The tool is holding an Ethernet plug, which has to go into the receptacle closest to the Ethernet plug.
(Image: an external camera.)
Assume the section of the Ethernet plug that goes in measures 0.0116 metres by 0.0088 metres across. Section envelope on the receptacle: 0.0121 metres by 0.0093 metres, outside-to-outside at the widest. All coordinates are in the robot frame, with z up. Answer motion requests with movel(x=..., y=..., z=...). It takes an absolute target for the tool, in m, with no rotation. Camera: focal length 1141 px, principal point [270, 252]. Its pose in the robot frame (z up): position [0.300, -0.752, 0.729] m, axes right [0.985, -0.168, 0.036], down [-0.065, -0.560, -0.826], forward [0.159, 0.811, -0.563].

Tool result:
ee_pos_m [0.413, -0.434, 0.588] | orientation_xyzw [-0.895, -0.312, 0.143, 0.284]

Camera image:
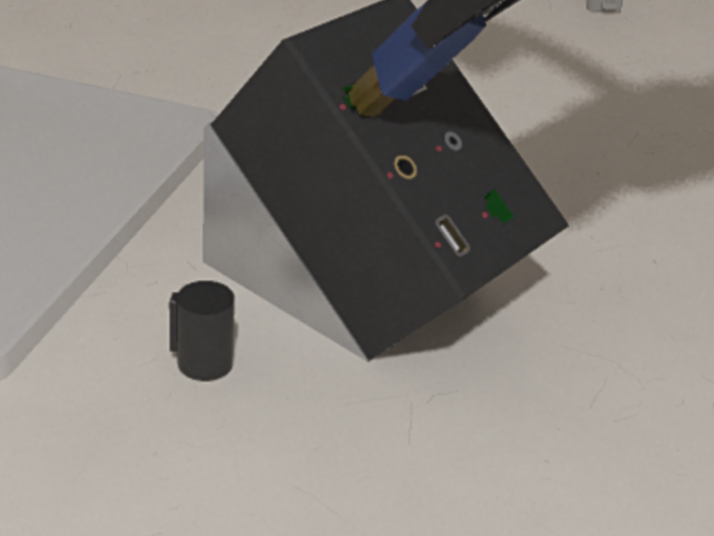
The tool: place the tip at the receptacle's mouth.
movel(x=0.412, y=-0.433, z=0.588)
